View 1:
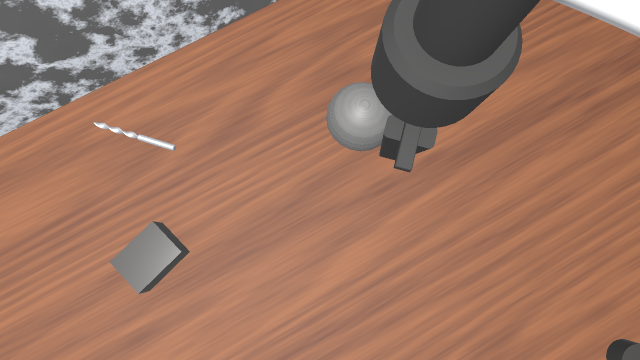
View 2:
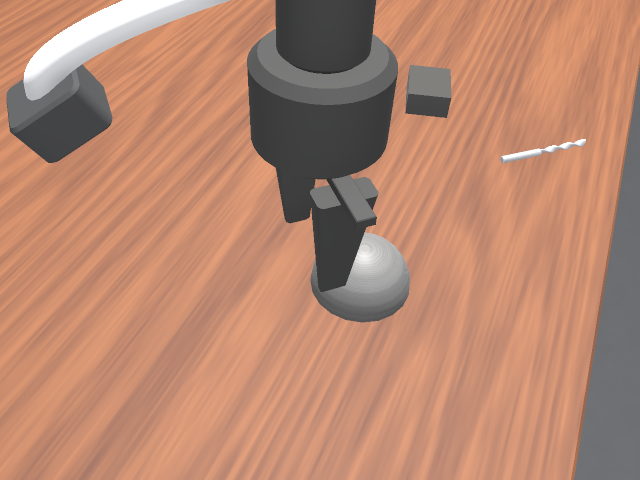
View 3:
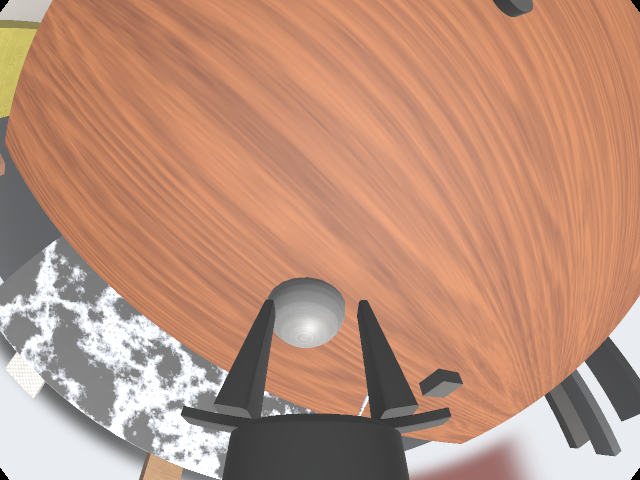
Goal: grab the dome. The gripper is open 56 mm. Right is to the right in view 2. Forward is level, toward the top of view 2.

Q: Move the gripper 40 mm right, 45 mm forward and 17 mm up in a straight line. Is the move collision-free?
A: Yes
